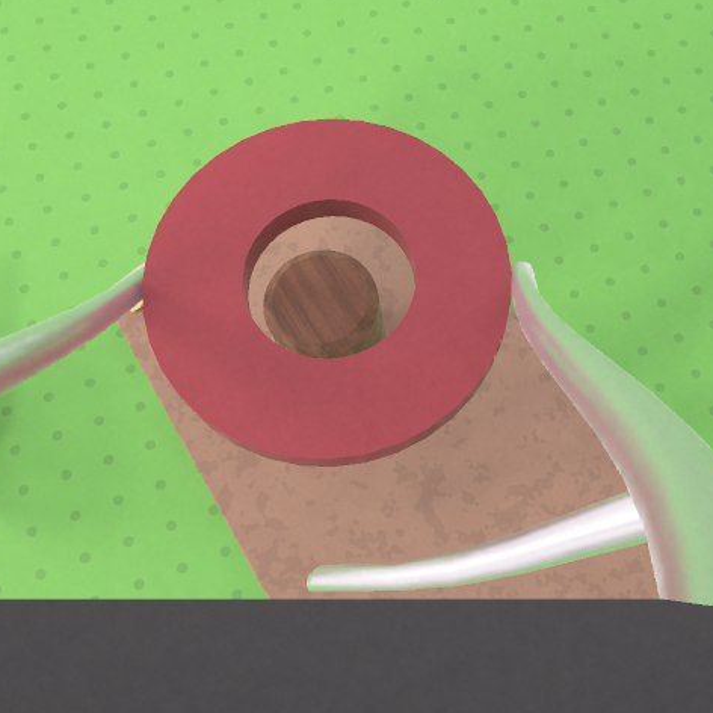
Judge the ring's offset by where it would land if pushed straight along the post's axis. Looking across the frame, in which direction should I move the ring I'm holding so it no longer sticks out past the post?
To the left.
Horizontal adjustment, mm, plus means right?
-2.5 mm
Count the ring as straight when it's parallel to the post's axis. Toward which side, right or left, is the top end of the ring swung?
right
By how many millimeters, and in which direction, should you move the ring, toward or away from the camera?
5.2 mm away from the camera
